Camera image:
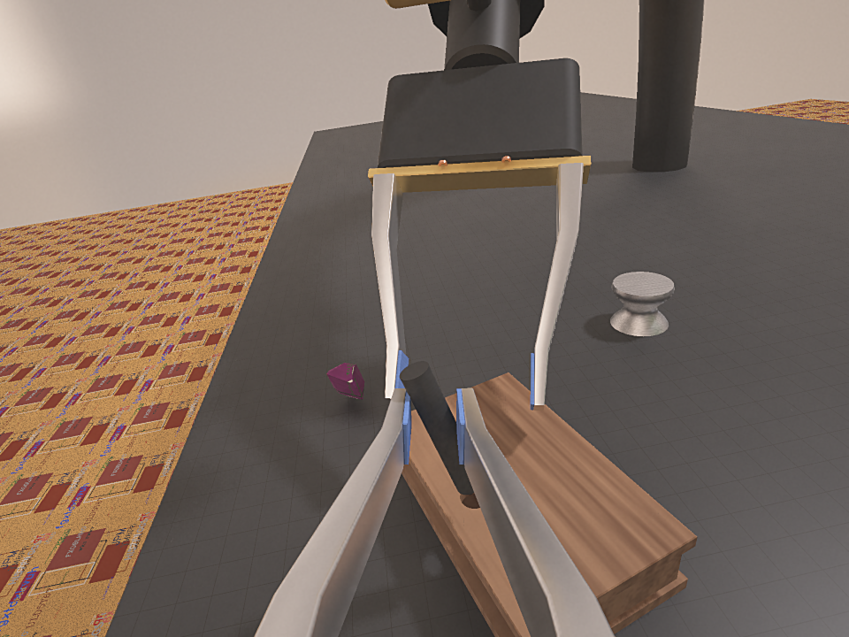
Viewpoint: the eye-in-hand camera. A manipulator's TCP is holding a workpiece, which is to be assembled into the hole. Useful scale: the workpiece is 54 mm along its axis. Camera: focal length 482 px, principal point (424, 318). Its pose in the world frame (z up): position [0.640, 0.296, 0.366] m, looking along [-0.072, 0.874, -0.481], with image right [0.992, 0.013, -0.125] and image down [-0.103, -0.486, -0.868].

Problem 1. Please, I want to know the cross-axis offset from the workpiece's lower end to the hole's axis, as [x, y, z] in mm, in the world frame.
[1.1, 8.0, 0.0]
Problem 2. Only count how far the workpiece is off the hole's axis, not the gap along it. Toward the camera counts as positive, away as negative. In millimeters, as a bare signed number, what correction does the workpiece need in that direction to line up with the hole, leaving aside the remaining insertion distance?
-7.9
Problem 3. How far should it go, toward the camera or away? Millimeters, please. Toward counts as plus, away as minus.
-7.9 mm
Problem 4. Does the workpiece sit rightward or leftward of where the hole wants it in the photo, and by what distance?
Leftward, 1.2 mm
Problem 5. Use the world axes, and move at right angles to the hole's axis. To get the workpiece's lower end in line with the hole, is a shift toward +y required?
Yes
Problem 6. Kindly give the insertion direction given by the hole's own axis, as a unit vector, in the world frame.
[0.00, 0.00, -1.00]
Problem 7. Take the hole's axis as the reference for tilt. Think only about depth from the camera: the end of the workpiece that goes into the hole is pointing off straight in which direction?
Toward the camera
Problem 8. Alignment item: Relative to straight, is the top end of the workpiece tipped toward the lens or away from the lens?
The top end is tipped 5° away from the lens.
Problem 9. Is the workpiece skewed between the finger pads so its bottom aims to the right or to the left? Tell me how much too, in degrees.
22 degrees right
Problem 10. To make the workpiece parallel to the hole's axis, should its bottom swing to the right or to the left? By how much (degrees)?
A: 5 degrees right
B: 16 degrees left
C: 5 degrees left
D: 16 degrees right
B
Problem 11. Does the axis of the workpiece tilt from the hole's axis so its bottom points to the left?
No
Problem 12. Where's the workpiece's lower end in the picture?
(469, 483)
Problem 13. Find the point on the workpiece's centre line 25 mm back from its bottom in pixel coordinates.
(445, 434)
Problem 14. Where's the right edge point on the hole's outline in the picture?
(489, 495)
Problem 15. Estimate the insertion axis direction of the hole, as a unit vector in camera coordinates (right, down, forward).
[0.13, 0.87, 0.48]
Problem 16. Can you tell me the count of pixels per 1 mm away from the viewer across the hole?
2.0
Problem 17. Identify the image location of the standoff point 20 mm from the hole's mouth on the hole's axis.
(470, 461)
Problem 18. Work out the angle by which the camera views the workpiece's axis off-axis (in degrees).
49
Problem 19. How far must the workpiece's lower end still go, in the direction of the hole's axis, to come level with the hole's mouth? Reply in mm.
16.6 mm
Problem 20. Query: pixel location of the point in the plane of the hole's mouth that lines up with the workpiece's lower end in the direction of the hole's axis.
(473, 512)
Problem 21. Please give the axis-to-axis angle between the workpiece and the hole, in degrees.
17
